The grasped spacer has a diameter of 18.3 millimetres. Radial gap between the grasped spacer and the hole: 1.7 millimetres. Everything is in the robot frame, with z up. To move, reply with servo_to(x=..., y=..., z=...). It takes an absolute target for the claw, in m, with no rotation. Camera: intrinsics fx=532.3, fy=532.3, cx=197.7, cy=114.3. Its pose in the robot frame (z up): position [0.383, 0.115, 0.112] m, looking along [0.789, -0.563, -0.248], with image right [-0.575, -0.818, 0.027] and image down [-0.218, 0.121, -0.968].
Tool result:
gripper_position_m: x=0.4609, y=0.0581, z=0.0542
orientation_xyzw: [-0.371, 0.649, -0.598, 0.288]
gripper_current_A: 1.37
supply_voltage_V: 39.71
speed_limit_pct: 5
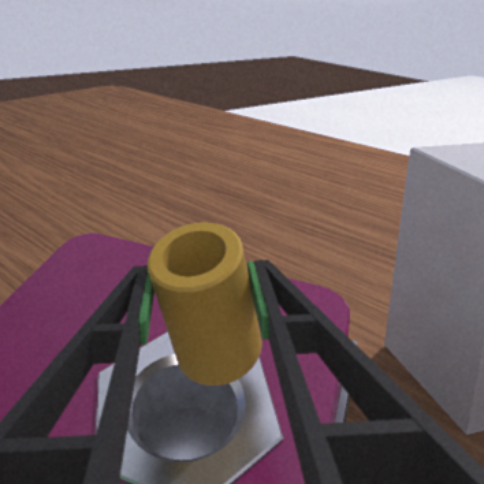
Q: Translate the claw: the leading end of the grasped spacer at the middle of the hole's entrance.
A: servo_to(x=0.4603, y=0.0669, z=0.0450)

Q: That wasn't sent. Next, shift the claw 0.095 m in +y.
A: servo_to(x=0.4609, y=0.1531, z=0.0542)
